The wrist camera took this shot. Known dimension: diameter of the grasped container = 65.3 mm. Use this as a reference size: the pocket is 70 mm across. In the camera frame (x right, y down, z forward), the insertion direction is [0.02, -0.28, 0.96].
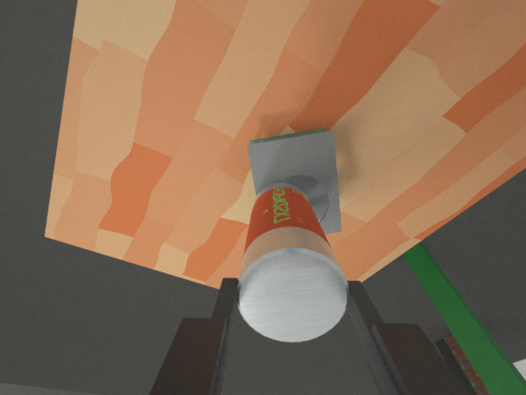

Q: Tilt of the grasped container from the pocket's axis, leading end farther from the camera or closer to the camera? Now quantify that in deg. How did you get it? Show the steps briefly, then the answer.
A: Leading end at x=280, y=209
50 mm back along its center line: x=283, y=228
If it were straight, that would be at x=283, y=228
The difference has a component of 0.3 px farther from the camera
At about 0.97 px/mm, that's 0.3 / 0.97 = 0.3 mm
Its back end leans asin(0.3 / 50) = 0° that way
Final answer: 0°
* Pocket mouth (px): x=299, y=203
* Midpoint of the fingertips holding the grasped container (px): x=290, y=286
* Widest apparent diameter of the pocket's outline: 60 px
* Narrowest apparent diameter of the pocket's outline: 56 px
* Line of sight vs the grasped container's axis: 21°
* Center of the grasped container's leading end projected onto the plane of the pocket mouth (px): x=280, y=207
